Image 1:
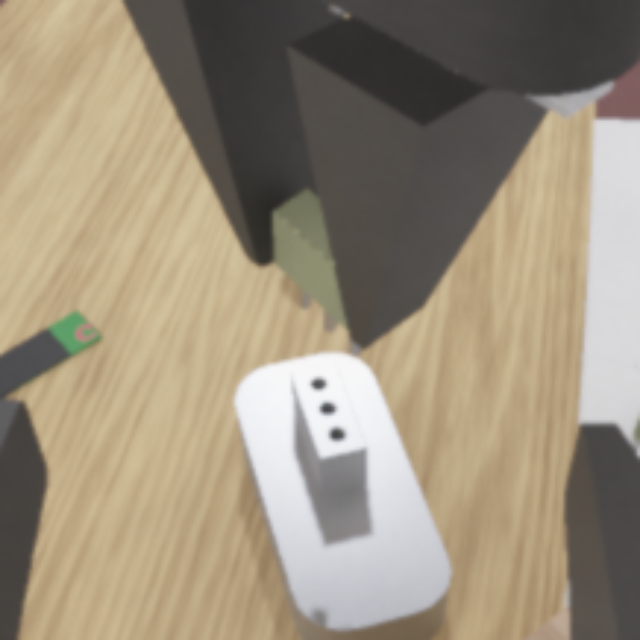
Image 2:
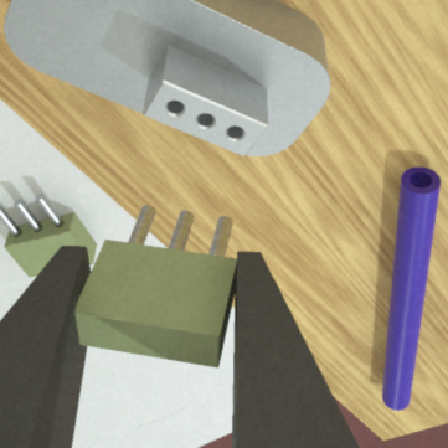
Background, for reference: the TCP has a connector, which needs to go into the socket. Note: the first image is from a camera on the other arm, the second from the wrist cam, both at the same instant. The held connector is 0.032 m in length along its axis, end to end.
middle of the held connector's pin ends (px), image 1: (329, 326)
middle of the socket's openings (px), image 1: (328, 408)
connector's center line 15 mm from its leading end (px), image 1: (331, 286)
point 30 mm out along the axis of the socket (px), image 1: (325, 323)
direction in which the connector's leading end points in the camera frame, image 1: [-0.07, 0.59, 0.80]
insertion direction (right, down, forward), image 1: [-0.02, 0.72, 0.70]
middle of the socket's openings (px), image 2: (205, 121)
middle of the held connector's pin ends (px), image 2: (186, 216)
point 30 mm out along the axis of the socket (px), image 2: (199, 214)
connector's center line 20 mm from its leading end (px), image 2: (163, 289)
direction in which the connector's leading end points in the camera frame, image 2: [0.17, -0.59, 0.79]
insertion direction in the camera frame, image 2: [0.03, -0.67, 0.74]
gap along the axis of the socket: 31.4 mm
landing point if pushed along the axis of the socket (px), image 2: (195, 118)
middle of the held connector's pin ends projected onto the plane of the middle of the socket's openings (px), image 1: (332, 416)
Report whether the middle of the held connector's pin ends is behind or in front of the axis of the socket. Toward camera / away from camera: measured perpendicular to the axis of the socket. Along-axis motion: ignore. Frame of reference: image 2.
in front
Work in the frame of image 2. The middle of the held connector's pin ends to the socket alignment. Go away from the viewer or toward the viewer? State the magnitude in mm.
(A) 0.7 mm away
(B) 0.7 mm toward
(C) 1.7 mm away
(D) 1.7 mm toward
A
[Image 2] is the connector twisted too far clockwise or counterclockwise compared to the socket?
counterclockwise
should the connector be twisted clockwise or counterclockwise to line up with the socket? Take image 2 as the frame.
clockwise
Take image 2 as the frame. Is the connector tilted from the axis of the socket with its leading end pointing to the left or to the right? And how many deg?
9 degrees right
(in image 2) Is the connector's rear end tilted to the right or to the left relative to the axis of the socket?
left
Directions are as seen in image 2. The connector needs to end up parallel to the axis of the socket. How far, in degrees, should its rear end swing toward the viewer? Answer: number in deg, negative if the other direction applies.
-4
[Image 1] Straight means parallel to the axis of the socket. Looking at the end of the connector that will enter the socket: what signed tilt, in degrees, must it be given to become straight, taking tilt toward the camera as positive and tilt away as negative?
10°
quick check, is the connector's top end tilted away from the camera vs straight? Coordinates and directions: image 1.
no
